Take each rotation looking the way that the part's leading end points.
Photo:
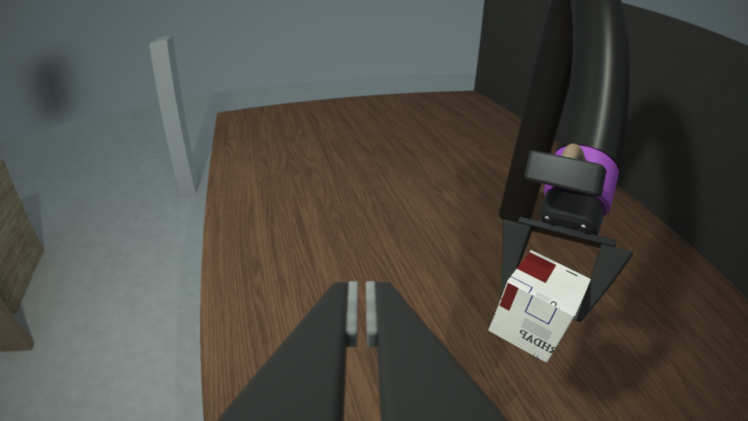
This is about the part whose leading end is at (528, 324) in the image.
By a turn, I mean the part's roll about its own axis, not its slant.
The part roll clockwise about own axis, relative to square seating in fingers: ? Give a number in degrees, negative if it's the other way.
-13
